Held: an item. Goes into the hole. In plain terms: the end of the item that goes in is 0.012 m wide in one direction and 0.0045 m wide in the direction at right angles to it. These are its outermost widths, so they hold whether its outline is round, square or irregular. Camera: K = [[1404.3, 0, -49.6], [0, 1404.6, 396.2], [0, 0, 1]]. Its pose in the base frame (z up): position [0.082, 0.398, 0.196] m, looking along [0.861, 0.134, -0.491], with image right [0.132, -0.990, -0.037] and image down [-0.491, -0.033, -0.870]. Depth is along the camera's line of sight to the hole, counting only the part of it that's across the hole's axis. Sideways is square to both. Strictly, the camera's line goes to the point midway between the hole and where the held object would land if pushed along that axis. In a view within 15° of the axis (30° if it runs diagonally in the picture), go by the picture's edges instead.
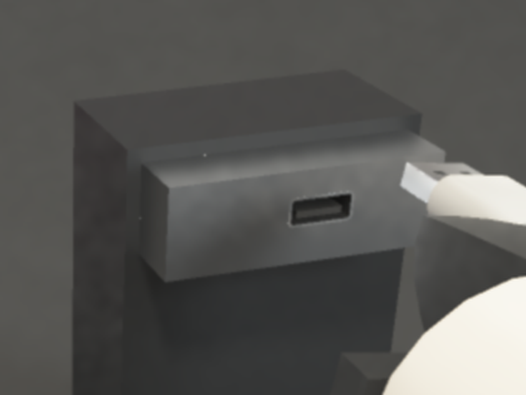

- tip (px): [432, 174]
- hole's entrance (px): [321, 209]
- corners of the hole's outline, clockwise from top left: [292, 200], [352, 192], [349, 217], [290, 225]
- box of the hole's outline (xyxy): [290, 192, 352, 225]
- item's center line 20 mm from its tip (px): [496, 215]
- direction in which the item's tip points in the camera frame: [-0.24, -0.47, 0.85]
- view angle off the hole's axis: 35.6°
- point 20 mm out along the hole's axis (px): [371, 248]
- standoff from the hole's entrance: 22.9 mm
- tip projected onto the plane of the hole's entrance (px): [368, 134]
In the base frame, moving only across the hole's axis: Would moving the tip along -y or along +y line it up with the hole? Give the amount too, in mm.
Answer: +y, 7.9 mm
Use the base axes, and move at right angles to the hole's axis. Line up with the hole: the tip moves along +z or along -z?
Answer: -z
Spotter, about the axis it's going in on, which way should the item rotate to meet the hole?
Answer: Counterclockwise
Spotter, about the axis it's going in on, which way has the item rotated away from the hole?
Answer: Clockwise
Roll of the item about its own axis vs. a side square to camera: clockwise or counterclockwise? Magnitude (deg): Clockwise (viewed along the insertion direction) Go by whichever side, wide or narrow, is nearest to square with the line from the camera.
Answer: counterclockwise, 25.0°
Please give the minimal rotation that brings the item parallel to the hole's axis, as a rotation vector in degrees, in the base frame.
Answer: [0, 0, 0]
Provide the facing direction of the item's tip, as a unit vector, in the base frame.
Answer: [0.93, 0.37, 0.00]
